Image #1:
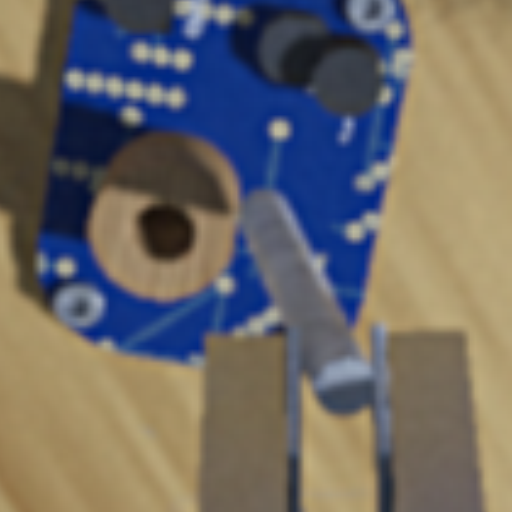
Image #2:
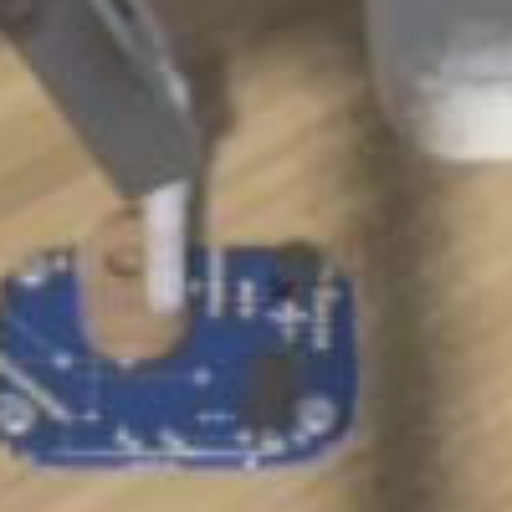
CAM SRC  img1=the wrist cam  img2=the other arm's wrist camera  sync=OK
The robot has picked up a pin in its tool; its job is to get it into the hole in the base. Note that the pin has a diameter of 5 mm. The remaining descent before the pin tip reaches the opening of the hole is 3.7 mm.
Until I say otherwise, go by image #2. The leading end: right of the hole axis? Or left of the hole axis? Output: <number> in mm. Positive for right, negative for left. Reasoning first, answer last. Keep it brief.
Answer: Leading end at (165,294), hole at (129,258)
Gap along the axis ≈ 3.7 mm
Pushed straight in, it lands at (166,312)
Its miss has a component of 33.7 px right
Scale that way ≈ 7.62 px/mm
Offset = 33.7 / 7.62 = 4.4 mm
Final answer: +4.4
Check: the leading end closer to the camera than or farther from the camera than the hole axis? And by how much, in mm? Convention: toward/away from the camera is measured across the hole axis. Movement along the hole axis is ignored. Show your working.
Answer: Image #2: leading end at (165,294), hole at (129,258)
Image #1: leading end at (262,212), hole at (162,232)
Let g be the gap along the axis, d the offset away from image #2's camera, and s the offset to the right in image #2
s ≈ 4.4 mm
In image #2 it looks -5.0 mm out along the axis: 0.67 g + 0.74 d - 0.01 s = -5.0
In image #1 it looks 9.3 mm across the axis (right is positive): -0.99 d - 0.13 s = 9.3
Solving: g = 3.6 mm, d = -10.0 mm
Final answer: closer, 10.0 mm
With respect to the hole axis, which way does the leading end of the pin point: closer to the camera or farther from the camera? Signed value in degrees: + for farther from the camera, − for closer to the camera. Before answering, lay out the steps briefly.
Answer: If it were straight, the pin would be seen about 41° from end-on
It's seen about 32° from end-on
Its back end leans 41 - 32 = 9° closer to the camera, so its leading end points farther from the camera
Final answer: +9
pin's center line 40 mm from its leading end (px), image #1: (334,364)
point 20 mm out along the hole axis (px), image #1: (146,303)
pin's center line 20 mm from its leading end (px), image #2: (165,208)
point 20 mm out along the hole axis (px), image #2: (122,153)
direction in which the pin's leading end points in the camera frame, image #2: [-0.06, 0.57, 0.82]
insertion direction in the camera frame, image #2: [-0.02, 0.70, 0.72]
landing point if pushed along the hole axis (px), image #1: (263,201)
